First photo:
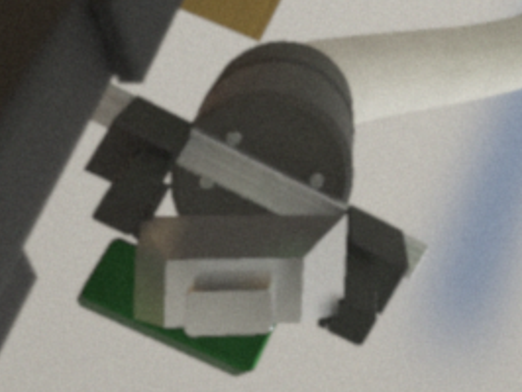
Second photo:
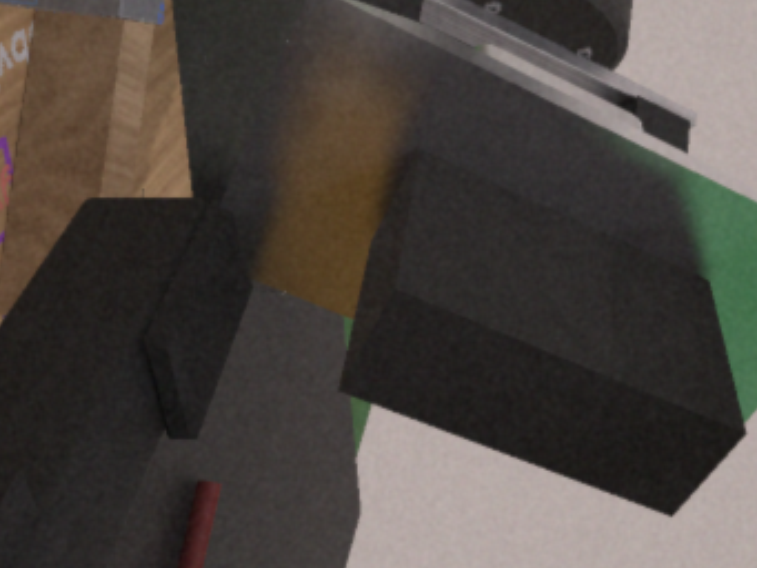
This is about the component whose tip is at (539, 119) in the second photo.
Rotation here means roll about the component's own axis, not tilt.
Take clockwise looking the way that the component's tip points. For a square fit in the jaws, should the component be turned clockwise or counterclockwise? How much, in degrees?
28° counterclockwise
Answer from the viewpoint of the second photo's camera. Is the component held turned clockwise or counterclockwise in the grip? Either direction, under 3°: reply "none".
clockwise
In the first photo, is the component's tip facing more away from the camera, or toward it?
toward
